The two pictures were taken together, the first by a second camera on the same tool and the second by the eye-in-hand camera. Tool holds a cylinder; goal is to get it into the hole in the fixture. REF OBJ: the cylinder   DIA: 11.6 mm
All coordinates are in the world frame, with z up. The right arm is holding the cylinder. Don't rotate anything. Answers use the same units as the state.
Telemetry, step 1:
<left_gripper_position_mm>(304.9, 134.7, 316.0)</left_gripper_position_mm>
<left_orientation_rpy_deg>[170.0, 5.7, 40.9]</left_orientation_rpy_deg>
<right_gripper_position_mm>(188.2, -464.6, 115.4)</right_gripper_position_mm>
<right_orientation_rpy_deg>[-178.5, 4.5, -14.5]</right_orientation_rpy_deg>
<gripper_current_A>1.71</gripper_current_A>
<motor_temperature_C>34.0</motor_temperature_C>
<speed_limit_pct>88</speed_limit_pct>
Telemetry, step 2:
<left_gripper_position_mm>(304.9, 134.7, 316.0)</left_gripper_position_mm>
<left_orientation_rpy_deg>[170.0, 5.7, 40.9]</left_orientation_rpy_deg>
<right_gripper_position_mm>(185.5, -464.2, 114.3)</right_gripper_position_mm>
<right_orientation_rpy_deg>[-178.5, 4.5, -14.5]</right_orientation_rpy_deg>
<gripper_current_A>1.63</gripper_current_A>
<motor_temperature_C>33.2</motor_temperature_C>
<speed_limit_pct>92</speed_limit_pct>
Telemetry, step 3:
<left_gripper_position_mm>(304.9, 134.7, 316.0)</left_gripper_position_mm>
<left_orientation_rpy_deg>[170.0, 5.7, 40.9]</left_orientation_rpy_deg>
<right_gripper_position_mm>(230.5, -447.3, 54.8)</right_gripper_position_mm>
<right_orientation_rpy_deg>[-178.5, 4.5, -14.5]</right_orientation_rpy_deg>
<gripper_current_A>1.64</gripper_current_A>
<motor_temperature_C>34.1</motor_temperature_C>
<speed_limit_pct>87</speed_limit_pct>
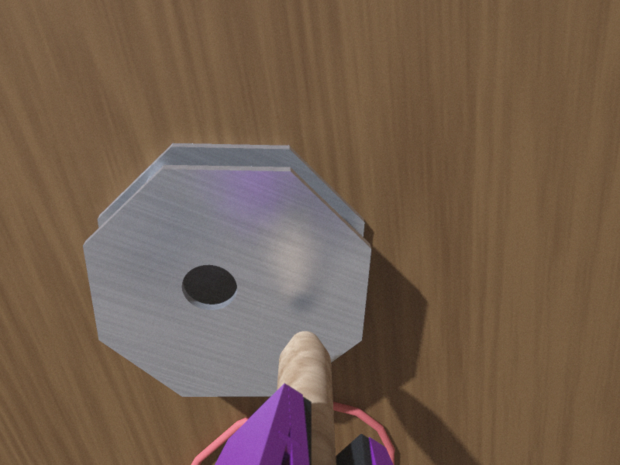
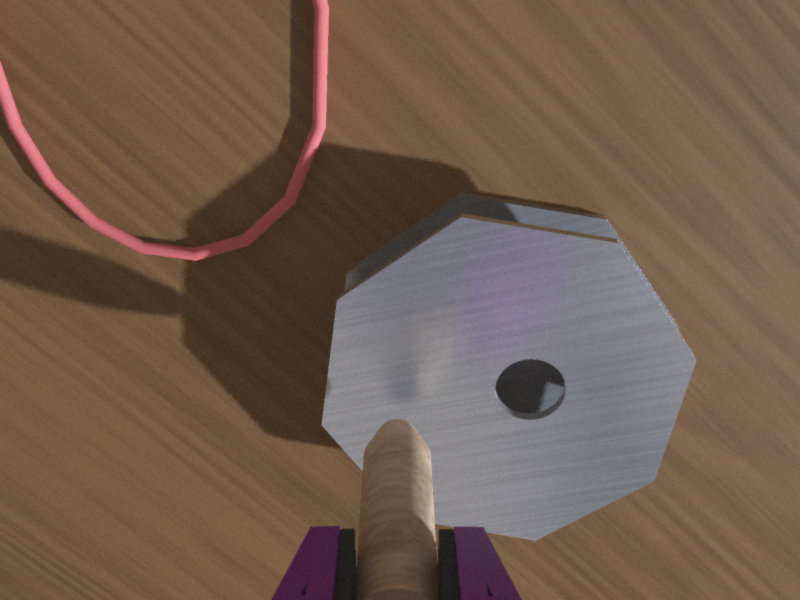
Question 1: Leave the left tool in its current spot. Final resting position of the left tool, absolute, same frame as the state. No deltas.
(304.9, 134.7, 316.0)
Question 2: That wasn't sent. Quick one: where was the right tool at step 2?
(185.5, -464.2, 114.3)
